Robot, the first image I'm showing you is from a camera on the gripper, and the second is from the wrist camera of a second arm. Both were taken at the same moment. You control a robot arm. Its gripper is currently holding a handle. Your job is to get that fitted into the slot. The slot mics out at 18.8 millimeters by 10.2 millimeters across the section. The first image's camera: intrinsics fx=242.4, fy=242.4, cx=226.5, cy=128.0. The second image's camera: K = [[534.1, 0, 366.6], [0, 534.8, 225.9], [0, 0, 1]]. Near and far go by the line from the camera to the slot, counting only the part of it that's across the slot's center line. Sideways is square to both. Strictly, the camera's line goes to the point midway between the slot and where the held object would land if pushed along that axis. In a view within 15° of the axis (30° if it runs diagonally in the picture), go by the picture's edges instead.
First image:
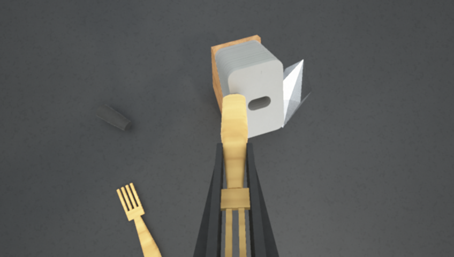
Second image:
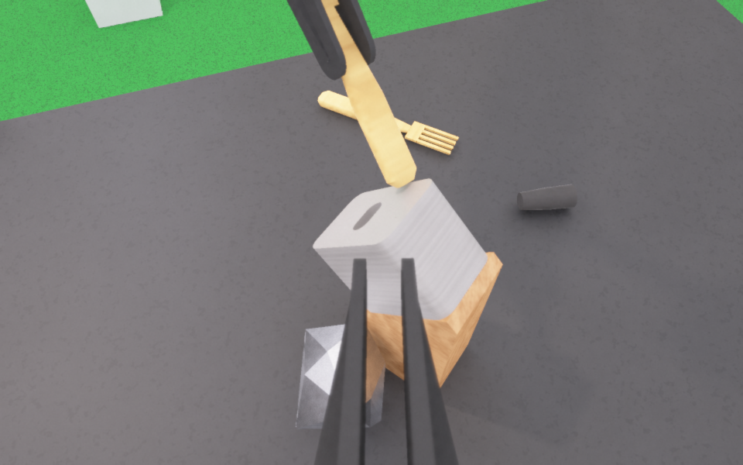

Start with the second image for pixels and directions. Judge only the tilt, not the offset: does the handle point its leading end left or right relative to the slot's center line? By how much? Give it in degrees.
13° left
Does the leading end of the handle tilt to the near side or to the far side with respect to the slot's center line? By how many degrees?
8° to the near side
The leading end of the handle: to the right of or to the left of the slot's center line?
right
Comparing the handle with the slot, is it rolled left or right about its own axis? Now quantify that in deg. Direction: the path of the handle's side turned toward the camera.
4° left
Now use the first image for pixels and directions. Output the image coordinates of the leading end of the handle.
(234, 97)
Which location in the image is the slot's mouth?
(259, 103)
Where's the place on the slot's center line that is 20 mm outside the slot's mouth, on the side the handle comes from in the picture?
(269, 117)
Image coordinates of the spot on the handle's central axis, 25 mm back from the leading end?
(234, 117)
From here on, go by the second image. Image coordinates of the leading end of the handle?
(405, 183)
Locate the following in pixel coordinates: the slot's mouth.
(367, 216)
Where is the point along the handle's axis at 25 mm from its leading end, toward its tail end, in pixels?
(382, 132)
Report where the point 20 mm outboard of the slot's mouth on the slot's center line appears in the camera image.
(340, 183)
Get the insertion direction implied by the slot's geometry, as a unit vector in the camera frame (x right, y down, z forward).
[0.60, 0.73, 0.34]
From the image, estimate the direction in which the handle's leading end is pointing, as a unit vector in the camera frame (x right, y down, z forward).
[0.42, 0.88, 0.22]
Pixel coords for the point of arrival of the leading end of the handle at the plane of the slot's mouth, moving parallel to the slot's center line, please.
(407, 185)
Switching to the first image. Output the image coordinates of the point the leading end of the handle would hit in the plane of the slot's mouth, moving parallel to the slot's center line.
(233, 96)
